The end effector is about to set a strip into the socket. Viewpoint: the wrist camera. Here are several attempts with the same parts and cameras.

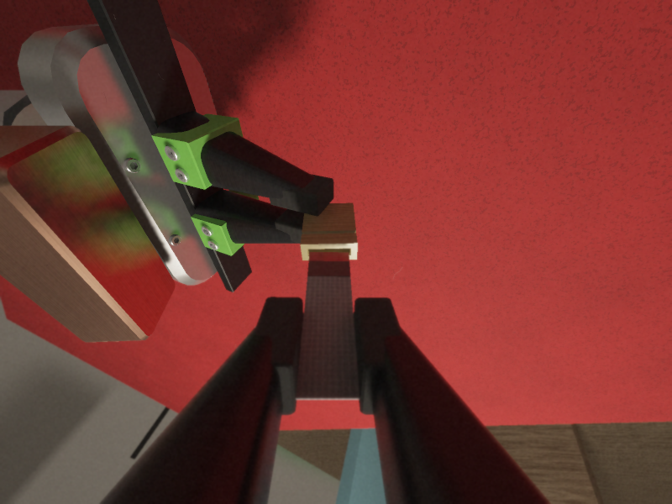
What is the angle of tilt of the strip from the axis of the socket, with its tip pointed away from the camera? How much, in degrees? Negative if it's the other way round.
2

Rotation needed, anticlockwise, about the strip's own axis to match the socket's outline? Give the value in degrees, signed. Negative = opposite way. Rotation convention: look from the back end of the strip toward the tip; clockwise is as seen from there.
2

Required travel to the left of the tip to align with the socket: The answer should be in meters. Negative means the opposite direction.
0.0000

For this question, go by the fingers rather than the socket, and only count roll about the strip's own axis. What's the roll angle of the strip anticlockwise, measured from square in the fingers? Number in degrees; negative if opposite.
0

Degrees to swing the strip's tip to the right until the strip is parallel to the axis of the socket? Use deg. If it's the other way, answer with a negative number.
0

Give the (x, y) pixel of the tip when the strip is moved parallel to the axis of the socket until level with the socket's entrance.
(329, 248)

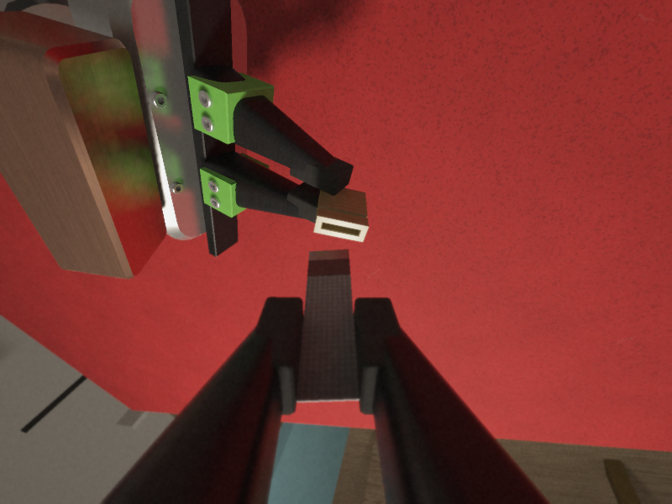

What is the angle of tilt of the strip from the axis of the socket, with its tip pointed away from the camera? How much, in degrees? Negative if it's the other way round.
-1

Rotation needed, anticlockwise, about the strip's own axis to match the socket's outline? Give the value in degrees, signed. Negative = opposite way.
-17

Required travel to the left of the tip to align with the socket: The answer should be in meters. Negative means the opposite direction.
-0.0034

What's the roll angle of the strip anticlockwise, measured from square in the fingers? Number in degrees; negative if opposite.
5

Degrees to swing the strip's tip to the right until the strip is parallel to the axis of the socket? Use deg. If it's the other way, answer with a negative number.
3

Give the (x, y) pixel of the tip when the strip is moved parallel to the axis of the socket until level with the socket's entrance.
(331, 226)

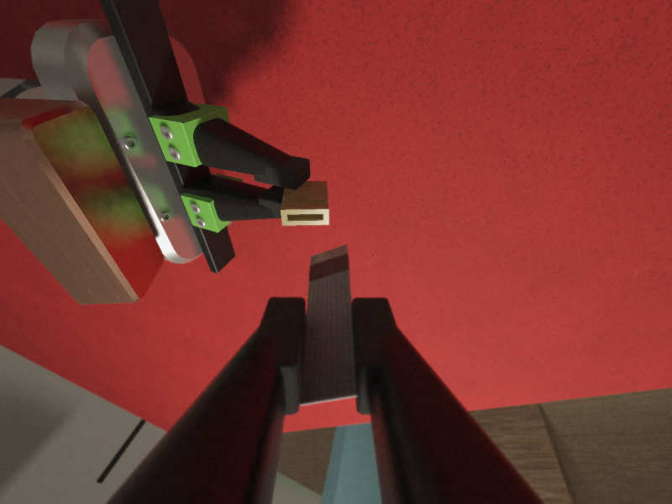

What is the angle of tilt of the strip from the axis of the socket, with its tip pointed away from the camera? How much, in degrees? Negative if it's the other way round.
-2

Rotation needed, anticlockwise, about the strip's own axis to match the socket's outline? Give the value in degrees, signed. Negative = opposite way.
-25

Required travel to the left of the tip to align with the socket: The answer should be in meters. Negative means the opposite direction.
0.0078

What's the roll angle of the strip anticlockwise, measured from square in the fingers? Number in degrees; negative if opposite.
25

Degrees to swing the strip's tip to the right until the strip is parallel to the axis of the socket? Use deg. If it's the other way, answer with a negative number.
-3

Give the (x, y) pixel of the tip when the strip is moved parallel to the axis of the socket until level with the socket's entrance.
(326, 210)

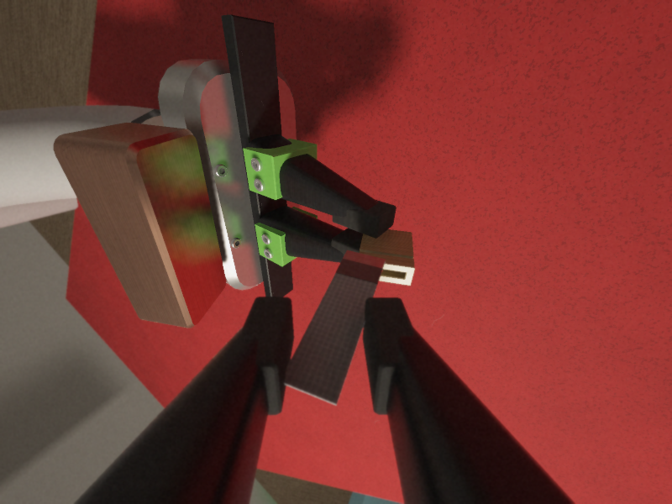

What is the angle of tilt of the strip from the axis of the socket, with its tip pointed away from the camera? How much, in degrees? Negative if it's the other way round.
-8

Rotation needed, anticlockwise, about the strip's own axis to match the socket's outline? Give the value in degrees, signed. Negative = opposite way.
0

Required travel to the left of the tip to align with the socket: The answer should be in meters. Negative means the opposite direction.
-0.0061

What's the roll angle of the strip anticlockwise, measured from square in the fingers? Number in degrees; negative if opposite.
1

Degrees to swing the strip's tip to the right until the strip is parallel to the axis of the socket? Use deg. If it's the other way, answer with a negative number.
-9

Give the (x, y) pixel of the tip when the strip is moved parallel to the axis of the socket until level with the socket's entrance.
(366, 253)

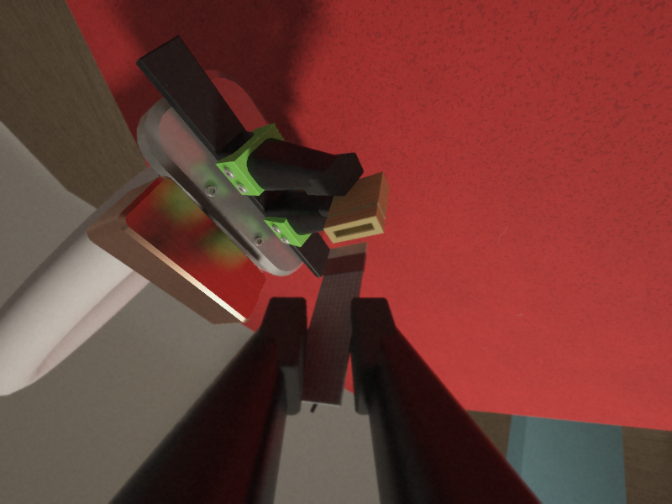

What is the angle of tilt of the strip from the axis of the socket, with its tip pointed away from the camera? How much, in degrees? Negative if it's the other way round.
0

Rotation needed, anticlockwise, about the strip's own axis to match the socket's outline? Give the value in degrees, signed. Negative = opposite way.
0

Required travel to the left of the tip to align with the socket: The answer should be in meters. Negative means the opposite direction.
-0.0001

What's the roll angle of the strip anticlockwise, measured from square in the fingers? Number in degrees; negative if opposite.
29

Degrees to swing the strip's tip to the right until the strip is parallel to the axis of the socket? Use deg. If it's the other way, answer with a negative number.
0

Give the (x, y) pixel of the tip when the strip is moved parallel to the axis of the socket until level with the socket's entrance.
(352, 230)

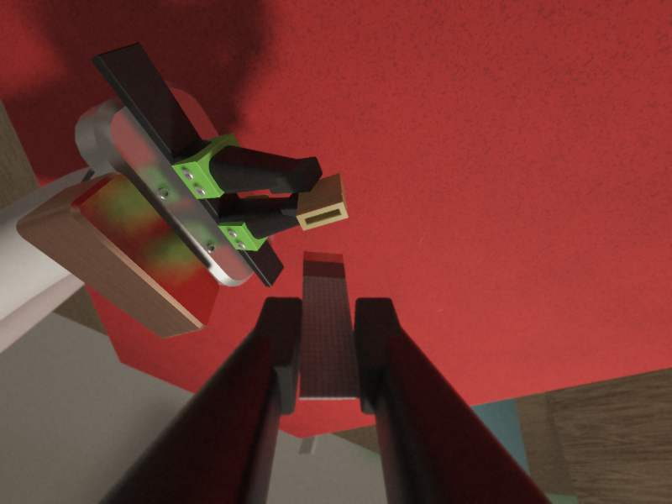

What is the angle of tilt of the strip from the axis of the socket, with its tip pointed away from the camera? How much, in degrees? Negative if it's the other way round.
1

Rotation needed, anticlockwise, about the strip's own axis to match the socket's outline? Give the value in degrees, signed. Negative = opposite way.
27

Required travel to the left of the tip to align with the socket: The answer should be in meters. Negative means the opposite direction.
0.0001

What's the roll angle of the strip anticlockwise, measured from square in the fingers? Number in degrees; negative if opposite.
-8

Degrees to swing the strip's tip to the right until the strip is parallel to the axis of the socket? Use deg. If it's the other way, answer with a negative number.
2

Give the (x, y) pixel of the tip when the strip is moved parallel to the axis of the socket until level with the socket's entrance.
(322, 216)

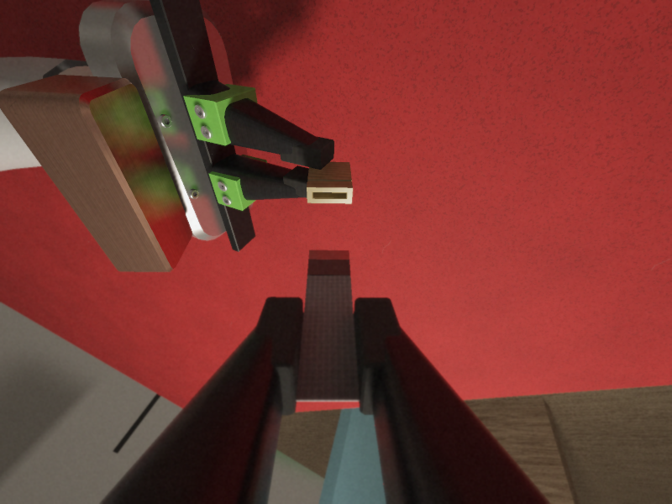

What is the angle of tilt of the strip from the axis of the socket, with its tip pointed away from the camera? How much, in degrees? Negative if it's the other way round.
0

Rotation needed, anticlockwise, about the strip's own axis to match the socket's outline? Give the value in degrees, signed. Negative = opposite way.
0

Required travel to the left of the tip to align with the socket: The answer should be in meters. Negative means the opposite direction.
0.0000

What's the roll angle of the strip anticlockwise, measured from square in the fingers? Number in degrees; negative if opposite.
0

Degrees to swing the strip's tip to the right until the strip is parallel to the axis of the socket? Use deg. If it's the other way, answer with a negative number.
0

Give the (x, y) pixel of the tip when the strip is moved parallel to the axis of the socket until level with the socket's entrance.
(329, 195)

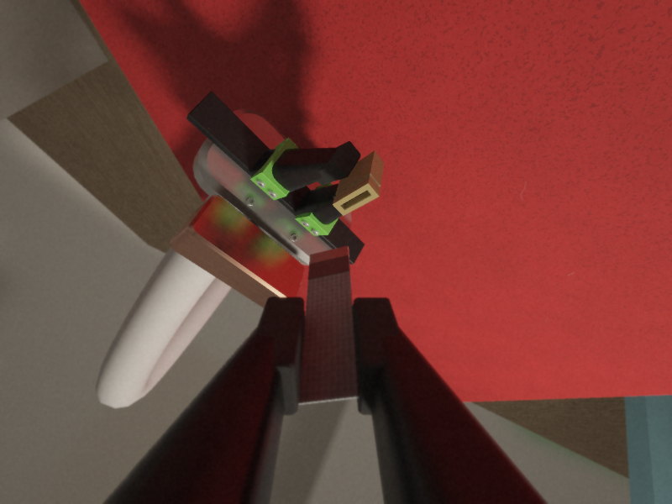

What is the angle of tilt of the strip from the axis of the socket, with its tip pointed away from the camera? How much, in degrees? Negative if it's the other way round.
9

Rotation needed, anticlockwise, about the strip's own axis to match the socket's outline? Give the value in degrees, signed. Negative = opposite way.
24

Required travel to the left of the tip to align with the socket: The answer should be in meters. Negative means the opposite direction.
-0.0042

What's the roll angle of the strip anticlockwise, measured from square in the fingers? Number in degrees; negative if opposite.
18

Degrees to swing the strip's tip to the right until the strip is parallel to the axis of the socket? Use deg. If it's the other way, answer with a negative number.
10

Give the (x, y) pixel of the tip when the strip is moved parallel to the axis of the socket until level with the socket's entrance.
(345, 190)
